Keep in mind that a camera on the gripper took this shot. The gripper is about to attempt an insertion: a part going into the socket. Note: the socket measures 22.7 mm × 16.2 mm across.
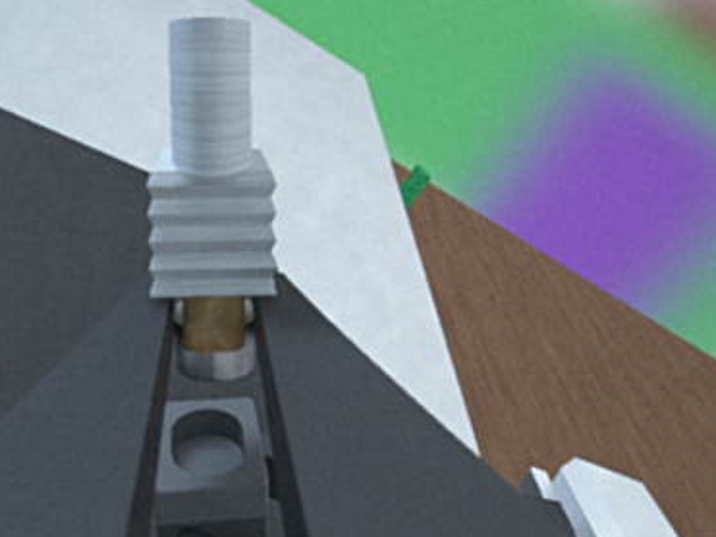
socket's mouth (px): (207, 440)
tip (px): (214, 360)
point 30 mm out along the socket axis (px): (206, 322)
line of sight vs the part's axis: 68°
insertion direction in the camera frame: [-0.03, 0.92, 0.39]
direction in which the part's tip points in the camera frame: [0.00, 0.98, 0.20]
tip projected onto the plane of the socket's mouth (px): (215, 452)
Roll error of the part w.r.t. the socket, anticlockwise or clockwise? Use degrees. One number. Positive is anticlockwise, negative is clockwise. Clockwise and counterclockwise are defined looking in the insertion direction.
-3
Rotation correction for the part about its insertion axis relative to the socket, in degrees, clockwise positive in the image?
-3
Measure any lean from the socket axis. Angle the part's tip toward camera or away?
away
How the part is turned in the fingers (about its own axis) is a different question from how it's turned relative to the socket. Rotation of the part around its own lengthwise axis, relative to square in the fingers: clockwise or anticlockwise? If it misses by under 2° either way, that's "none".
none
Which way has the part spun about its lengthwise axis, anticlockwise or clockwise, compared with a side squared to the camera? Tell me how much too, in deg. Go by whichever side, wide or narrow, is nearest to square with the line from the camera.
0°
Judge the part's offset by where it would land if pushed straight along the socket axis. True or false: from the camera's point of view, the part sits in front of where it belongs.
True
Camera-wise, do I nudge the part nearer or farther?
farther
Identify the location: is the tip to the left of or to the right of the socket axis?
right
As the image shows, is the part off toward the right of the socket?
Yes
